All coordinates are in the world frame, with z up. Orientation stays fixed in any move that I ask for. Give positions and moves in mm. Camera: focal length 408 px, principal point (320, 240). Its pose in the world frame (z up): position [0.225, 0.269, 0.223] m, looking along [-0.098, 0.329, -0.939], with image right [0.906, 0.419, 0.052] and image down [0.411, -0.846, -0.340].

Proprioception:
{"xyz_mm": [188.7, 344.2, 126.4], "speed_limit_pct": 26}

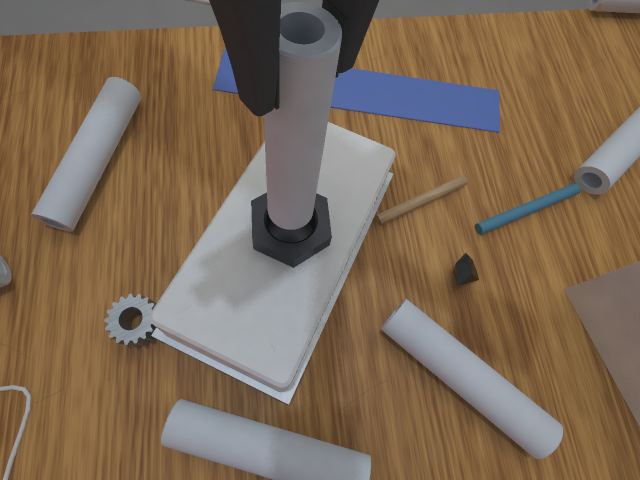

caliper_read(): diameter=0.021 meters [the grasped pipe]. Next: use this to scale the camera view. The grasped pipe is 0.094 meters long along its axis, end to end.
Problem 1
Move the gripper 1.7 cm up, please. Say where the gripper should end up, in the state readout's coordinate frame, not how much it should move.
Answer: [188.7, 344.2, 143.4]

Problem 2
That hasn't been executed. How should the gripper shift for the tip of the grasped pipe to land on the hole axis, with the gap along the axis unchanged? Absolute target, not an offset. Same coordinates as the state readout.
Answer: [189.4, 343.9, 126.4]
